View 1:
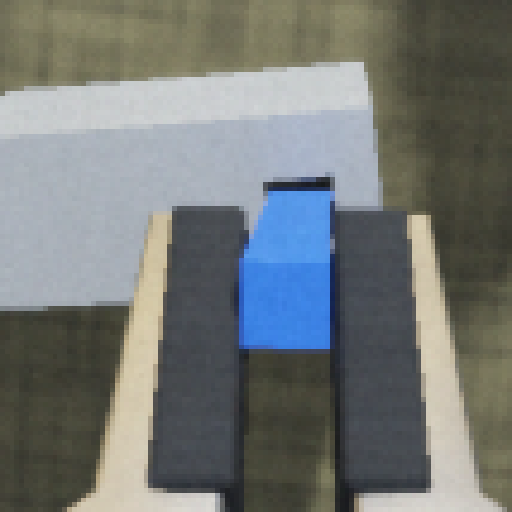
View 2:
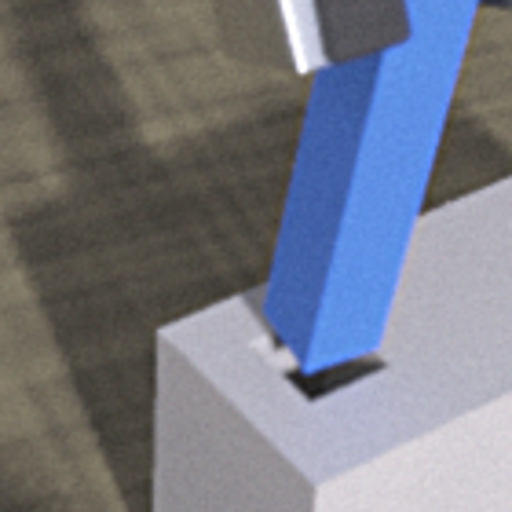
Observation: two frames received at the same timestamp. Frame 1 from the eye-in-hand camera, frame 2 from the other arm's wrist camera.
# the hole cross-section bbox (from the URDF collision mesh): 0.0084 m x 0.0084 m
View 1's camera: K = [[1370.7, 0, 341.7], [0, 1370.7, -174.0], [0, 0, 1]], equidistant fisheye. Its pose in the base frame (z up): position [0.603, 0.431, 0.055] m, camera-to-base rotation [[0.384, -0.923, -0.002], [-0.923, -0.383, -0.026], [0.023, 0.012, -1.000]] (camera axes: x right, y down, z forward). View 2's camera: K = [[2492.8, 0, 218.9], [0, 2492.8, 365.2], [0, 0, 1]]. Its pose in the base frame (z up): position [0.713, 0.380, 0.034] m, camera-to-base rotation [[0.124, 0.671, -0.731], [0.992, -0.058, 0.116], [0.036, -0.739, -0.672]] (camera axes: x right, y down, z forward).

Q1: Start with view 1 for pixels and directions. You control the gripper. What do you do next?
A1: Tilt the held item's back end 10 deg to the far side, pivoting on its tip. Turn it 6 deg counterclockwise, as seen from its back end. Then push it straight in.
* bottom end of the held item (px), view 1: (300, 221)
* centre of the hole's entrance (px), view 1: (300, 213)
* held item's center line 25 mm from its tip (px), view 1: (294, 253)
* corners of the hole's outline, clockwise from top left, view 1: (263, 183), (331, 177), (337, 241), (270, 247)
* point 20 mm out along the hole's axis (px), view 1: (299, 265)
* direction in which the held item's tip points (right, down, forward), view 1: [-0.01, 0.15, 0.99]
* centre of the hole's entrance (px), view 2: (321, 354)
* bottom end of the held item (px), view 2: (320, 329)
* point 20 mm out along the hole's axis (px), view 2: (336, 169)
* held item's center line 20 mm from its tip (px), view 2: (362, 166)
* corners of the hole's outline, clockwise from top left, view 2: (252, 344), (330, 309), (389, 363), (311, 400)
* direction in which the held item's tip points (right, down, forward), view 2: [-0.13, 0.64, 0.76]
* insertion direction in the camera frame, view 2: [-0.04, 0.74, 0.67]
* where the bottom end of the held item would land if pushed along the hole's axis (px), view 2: (318, 351)
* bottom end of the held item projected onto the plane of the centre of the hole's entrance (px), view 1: (300, 215)
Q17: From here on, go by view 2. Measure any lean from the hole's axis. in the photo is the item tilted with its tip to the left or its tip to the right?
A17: left
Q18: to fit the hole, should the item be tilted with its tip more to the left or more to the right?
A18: right
